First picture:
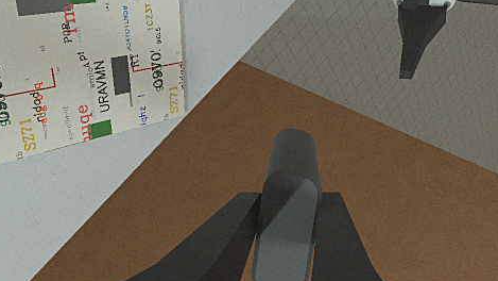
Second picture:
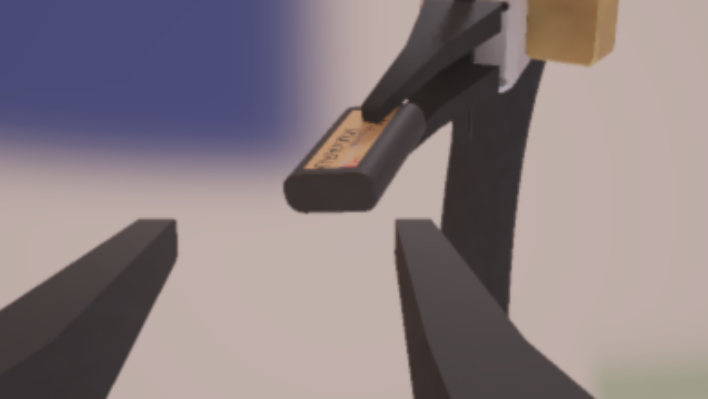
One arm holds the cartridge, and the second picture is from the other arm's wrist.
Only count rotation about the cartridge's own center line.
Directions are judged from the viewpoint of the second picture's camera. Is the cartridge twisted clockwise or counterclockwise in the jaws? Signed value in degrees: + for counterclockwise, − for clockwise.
9
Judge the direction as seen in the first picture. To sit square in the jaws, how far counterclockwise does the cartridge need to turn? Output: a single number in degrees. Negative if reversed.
9
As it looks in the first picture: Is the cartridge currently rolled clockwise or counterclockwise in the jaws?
clockwise
